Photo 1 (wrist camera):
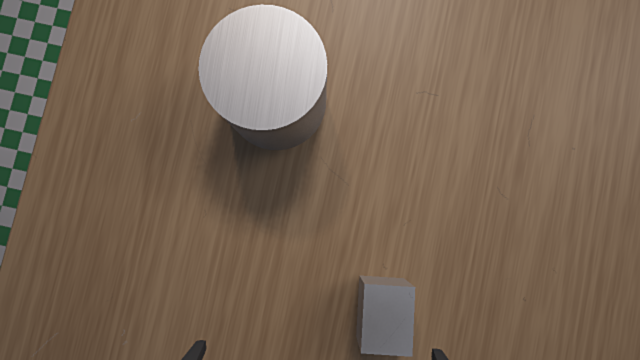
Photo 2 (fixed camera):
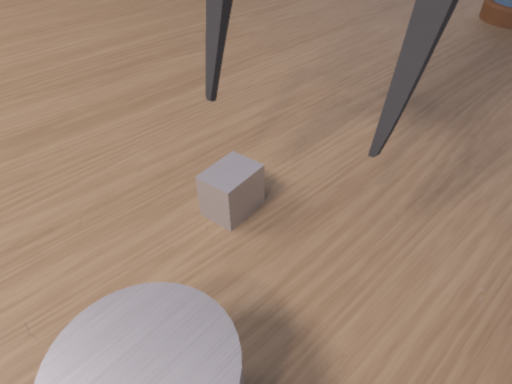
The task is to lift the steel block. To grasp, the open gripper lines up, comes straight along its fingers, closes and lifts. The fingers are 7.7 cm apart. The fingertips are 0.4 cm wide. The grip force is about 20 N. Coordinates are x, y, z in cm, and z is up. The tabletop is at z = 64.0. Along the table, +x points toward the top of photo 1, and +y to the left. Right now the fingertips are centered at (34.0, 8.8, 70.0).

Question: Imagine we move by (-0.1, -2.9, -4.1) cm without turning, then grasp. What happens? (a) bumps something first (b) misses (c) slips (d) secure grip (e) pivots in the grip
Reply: d
